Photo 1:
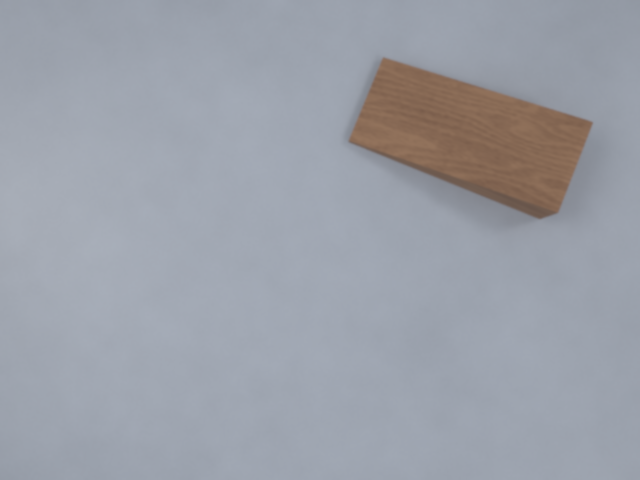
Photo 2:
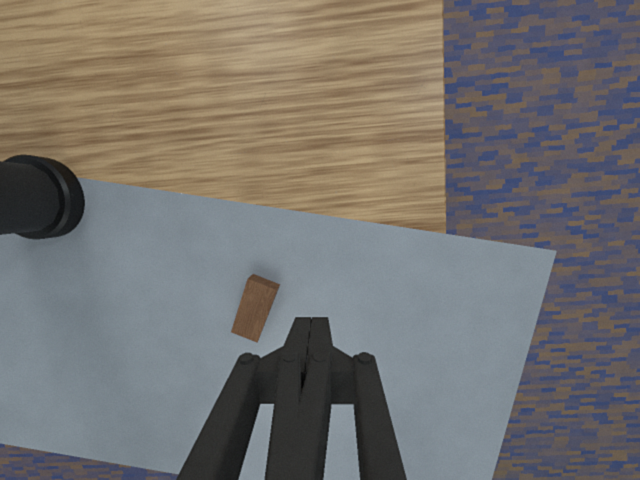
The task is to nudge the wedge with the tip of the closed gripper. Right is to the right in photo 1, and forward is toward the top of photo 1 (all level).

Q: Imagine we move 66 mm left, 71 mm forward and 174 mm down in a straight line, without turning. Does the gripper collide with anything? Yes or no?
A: Yes
